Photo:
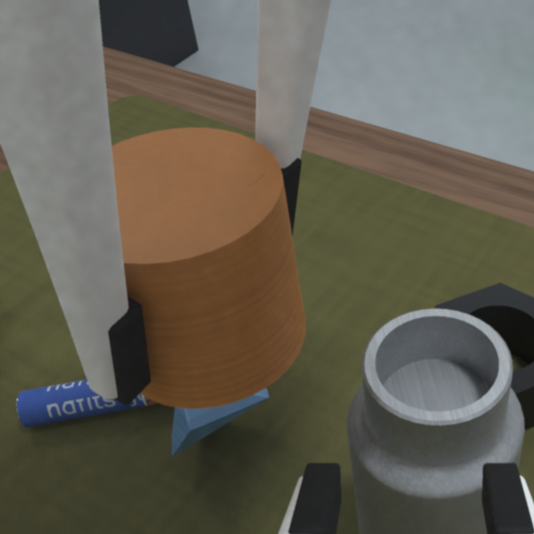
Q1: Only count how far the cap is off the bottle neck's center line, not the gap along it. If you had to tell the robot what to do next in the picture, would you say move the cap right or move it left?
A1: I'd say move it right.
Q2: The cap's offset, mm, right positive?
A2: -38.9 mm
